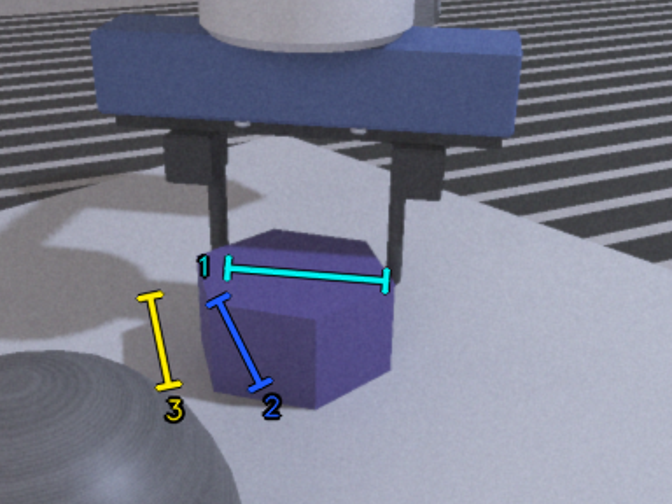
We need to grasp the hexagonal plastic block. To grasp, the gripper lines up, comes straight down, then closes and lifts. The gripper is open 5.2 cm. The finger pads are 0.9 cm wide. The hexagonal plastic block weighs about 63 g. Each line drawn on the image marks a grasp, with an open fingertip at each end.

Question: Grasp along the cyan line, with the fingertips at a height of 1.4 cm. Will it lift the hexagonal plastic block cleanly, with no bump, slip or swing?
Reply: No
